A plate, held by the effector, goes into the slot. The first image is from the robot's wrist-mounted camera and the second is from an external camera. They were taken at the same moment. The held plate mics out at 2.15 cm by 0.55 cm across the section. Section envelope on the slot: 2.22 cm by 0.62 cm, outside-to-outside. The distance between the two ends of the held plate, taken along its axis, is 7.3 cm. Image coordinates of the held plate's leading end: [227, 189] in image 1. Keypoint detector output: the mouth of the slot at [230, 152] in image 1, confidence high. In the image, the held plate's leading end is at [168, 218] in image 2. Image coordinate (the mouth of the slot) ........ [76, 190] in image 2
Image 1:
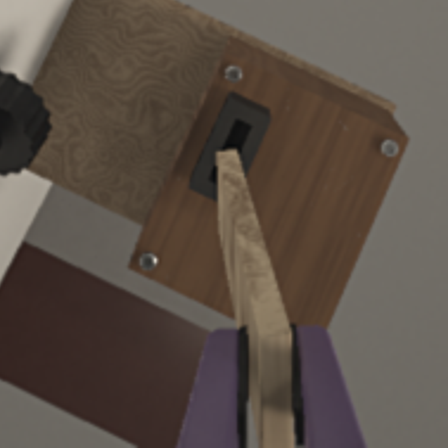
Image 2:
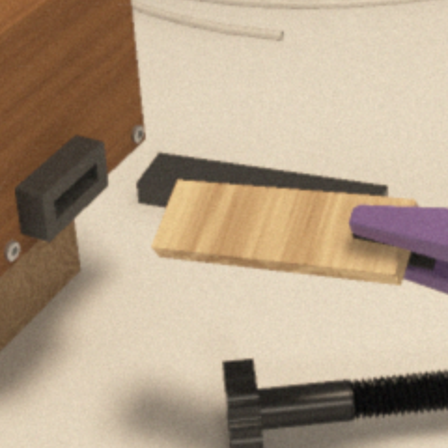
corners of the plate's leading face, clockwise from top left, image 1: [217, 151], [236, 149], [238, 226], [218, 228]
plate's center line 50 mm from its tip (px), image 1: [255, 307]
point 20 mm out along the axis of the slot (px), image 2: [134, 206]
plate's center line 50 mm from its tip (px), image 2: [326, 233]
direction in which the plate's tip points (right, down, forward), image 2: [-0.84, 0.05, 0.54]
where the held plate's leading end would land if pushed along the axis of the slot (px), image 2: [74, 193]
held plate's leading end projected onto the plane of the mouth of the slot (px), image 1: [231, 149]
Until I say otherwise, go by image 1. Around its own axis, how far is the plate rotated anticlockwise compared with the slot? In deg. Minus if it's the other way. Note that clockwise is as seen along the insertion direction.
27
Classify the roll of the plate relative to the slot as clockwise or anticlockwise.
anticlockwise
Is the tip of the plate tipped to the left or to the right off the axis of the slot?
left
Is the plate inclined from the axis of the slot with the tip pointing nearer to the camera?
yes
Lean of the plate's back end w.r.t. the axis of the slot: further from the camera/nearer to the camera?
further
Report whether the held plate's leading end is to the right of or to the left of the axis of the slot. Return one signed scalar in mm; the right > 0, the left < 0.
0.4
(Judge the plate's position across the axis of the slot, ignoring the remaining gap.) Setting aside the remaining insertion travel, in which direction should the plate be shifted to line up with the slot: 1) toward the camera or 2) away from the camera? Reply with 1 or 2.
2
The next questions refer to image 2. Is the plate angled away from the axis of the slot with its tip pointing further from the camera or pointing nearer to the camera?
further
